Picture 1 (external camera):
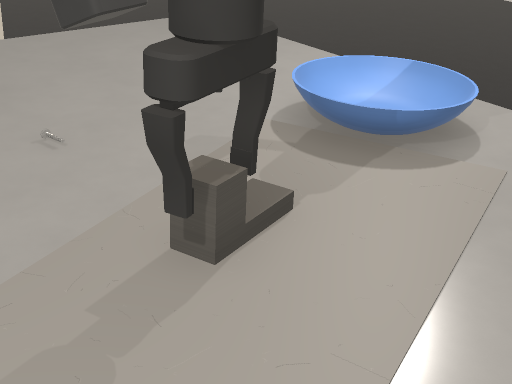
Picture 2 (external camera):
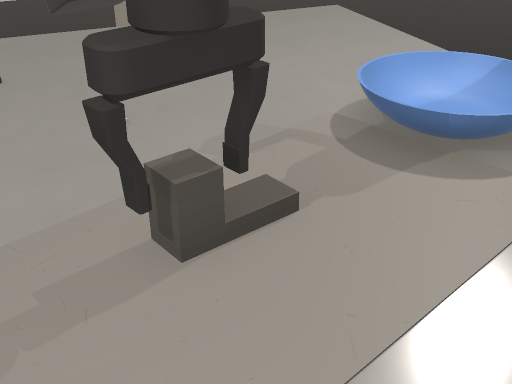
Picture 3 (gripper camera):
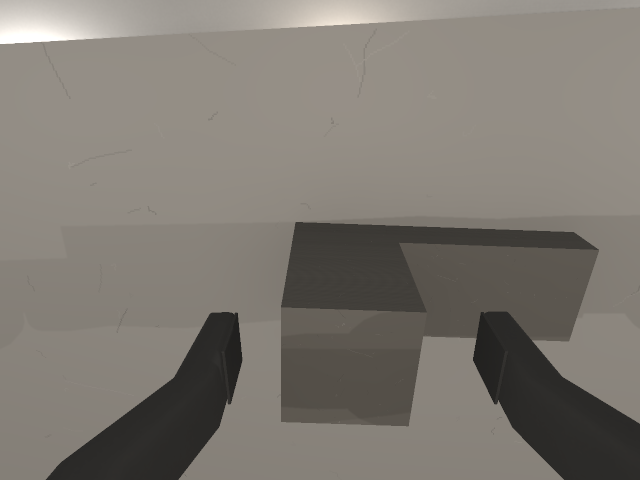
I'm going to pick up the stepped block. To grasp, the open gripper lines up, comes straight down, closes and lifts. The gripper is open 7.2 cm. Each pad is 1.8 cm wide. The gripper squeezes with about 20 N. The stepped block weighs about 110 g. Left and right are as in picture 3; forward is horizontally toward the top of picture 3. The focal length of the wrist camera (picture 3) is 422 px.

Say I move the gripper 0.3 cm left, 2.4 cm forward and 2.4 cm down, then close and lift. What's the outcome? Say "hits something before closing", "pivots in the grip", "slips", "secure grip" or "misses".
secure grip

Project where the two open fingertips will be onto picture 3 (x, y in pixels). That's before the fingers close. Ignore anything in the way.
[239, 234] and [454, 233]

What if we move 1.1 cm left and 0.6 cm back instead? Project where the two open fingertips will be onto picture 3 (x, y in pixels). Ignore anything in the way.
[205, 351] and [437, 351]

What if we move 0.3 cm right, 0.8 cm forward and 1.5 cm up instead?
[238, 346] and [510, 345]

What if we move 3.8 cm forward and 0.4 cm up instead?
[226, 225] and [504, 224]

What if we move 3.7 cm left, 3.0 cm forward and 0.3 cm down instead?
[104, 244] and [358, 243]

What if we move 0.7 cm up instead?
[236, 350] and [484, 350]

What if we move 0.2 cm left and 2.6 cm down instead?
[246, 293] and [445, 292]
